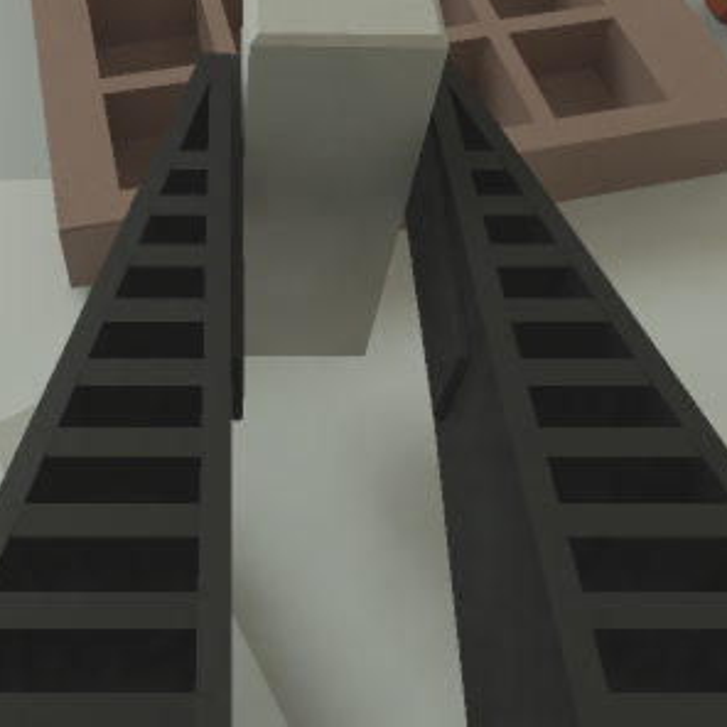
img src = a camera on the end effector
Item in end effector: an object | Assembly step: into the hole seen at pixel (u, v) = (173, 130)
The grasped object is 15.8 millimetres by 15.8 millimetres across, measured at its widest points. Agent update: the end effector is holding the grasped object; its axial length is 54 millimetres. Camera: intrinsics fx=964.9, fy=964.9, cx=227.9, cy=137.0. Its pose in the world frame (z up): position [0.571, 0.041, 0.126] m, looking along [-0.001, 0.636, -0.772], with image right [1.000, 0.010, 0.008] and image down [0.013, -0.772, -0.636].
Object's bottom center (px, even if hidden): [296, 301]
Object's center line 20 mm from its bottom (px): [309, 210]
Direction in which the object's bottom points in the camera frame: [-0.02, 0.64, 0.77]

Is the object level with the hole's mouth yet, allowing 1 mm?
No
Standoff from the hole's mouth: 3.0 mm
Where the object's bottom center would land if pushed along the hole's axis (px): [294, 313]
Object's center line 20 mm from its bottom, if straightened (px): [307, 210]
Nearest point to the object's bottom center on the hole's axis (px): [172, 117]

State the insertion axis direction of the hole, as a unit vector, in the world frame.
[0.00, 0.00, -1.00]

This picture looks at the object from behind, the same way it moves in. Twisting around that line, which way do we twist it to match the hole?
Counterclockwise.

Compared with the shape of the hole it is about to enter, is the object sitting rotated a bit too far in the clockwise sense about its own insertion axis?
Yes

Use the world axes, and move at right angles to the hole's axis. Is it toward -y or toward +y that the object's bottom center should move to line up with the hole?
+y

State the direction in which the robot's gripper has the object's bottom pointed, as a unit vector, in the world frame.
[-0.01, 0.00, -1.00]

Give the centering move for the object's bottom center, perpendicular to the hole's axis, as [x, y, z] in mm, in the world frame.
[-17.1, 30.5, 0.0]

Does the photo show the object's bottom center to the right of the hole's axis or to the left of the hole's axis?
Right

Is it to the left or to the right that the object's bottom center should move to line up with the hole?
Left

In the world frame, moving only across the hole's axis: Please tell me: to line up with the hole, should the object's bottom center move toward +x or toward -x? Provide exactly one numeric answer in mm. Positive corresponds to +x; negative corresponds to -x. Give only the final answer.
-17.1

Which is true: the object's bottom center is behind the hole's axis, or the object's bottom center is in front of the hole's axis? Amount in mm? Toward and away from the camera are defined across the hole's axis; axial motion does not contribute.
30.4 mm in front

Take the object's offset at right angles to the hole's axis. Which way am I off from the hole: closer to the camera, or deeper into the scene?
Closer to the camera.

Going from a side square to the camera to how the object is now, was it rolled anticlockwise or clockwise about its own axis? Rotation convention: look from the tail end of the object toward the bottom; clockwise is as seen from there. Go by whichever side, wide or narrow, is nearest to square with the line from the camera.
Anticlockwise
